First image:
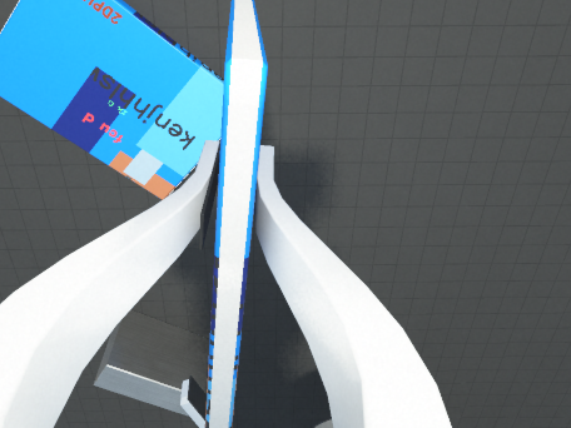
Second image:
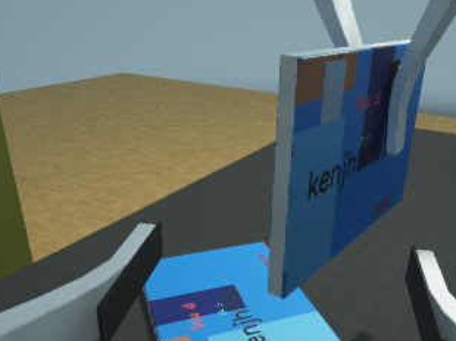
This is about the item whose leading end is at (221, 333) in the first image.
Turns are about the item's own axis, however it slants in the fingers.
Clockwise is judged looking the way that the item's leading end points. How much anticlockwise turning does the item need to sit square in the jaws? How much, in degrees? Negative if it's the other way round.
-4.6

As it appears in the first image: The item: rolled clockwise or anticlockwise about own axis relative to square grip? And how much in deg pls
4.6° anticlockwise

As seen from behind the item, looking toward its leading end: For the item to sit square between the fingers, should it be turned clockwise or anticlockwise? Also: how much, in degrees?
4.6° clockwise
